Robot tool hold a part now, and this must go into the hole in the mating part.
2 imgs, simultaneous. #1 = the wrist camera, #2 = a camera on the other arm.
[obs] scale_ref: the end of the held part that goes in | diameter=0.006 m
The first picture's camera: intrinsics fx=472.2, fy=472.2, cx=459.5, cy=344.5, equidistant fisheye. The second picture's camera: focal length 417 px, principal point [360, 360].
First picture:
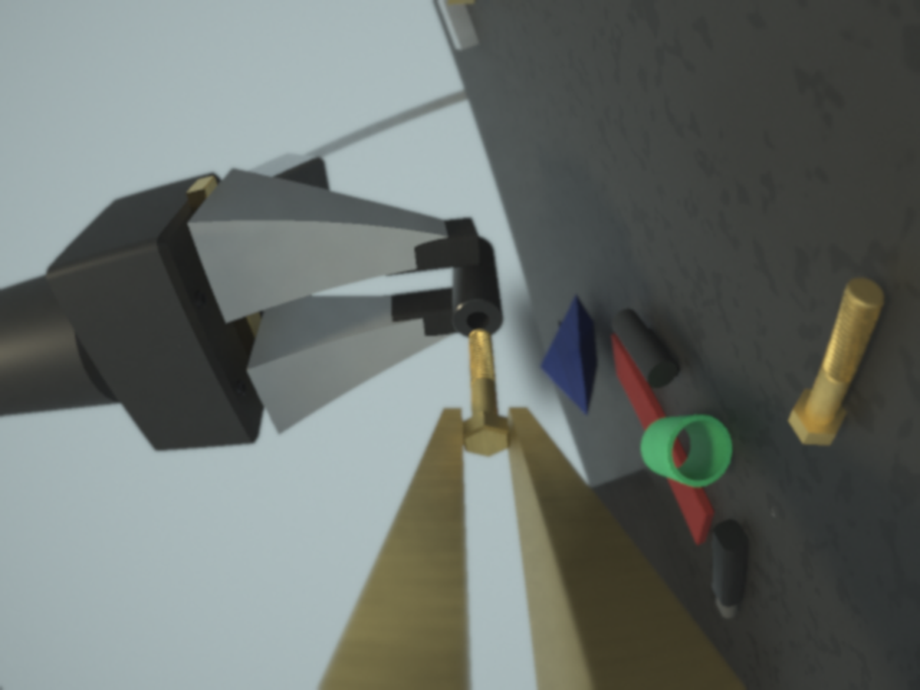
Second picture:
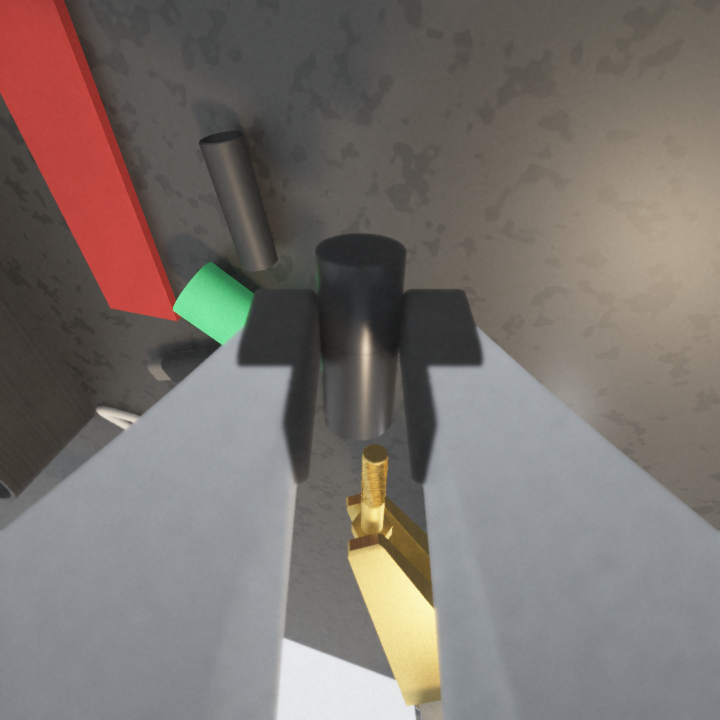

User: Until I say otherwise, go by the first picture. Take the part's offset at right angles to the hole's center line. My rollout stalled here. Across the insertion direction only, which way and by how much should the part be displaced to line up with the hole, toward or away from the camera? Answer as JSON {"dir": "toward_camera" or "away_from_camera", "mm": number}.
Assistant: {"dir": "away_from_camera", "mm": 3.8}
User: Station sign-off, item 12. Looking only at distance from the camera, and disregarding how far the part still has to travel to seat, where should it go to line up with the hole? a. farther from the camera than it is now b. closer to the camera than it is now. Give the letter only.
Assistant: a
